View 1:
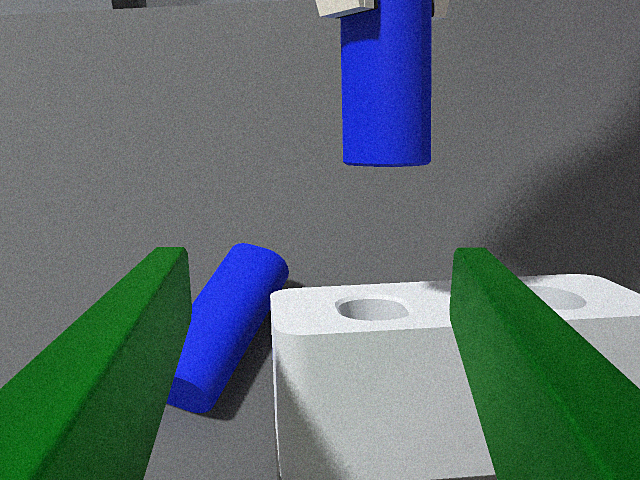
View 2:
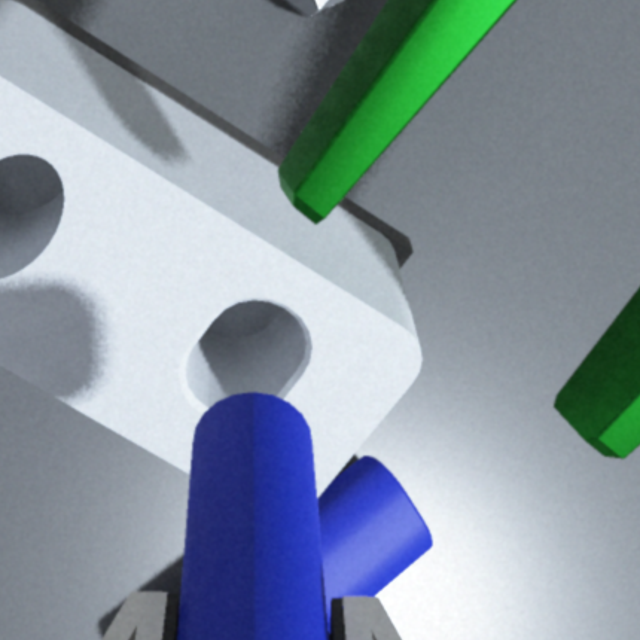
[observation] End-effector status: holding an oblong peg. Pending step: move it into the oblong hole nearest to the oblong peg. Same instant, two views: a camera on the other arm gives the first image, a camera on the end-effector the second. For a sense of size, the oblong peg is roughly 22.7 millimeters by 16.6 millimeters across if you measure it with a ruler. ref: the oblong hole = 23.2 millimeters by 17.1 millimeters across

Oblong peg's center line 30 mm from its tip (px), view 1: (385, 34)
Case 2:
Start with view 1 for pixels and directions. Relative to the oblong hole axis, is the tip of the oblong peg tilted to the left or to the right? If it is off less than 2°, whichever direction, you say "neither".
neither
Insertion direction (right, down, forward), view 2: [-0.01, -0.31, 0.95]
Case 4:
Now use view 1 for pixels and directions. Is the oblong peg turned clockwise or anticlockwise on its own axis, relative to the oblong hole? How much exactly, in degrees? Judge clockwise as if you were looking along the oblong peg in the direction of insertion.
Anticlockwise, 34°
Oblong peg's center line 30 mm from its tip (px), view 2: (252, 615)
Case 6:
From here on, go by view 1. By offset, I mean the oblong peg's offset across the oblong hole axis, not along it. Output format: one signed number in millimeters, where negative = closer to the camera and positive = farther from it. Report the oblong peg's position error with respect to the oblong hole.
-5
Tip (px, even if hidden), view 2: (252, 460)
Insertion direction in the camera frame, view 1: [0.03, 0.98, 0.17]
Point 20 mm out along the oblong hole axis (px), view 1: (372, 229)
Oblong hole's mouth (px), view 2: (245, 361)
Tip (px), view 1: (386, 164)
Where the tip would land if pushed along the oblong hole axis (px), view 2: (251, 329)
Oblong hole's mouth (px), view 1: (373, 306)
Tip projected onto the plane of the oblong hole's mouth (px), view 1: (387, 312)
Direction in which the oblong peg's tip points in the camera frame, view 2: [0.00, -0.32, 0.95]
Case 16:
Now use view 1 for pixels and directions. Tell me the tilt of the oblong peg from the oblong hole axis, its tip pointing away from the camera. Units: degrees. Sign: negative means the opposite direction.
0
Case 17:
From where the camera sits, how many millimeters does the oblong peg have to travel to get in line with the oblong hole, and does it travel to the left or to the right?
4 mm, to the left
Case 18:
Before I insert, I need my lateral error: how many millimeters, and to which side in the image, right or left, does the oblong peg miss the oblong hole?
4 mm, right
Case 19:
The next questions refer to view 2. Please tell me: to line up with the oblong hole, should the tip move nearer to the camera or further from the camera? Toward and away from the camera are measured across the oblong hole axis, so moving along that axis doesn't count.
Further
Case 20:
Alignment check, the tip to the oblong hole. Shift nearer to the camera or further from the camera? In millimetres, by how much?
Further, 6 mm
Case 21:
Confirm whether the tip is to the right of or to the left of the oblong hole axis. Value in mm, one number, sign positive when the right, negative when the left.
1
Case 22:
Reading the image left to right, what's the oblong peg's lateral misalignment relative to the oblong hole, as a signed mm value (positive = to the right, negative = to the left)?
+1 mm
